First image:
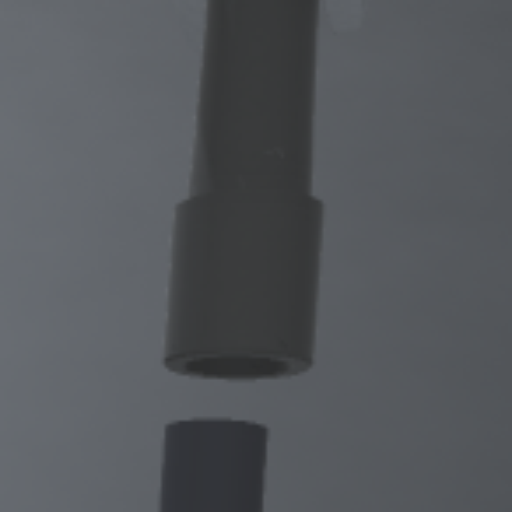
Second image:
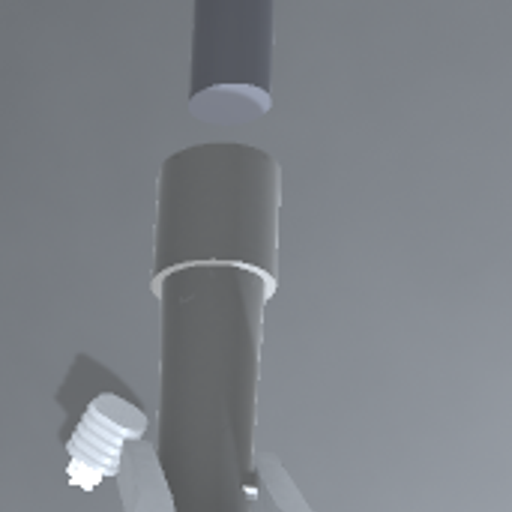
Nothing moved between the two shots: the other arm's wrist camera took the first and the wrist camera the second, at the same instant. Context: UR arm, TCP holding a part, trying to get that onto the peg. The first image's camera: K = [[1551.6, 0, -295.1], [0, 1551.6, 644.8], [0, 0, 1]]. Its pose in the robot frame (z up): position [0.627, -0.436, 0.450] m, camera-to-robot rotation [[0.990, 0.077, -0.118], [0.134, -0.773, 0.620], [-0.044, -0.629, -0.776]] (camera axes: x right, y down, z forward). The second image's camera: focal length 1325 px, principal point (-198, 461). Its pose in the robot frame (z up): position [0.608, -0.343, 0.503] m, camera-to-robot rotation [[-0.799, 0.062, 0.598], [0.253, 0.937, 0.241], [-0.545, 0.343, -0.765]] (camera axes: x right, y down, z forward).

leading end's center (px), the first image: (236, 366)
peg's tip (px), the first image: (215, 429)
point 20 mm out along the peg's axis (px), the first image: (231, 201)
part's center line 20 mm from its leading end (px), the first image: (252, 141)
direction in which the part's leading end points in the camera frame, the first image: [-0.07, 1.00, 0.00]
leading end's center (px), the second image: (218, 171)
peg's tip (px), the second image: (229, 104)
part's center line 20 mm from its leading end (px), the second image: (210, 340)
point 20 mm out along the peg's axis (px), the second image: (222, 275)
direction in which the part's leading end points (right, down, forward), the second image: [0.14, -0.95, 0.29]
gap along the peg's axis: 6.2 mm
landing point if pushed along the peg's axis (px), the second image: (220, 121)
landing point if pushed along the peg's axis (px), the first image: (232, 436)

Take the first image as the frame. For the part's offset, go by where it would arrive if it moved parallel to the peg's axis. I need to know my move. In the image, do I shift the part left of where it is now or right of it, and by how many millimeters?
Left of it, 1.4 mm

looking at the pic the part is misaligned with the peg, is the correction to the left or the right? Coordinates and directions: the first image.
to the left

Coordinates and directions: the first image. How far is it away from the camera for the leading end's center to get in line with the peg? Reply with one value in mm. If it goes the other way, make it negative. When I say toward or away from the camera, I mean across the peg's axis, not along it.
-3.2

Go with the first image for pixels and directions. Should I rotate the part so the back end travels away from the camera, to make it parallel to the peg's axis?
yes

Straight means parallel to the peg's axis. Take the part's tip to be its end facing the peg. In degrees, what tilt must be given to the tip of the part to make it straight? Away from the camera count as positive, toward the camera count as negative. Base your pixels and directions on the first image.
-2°
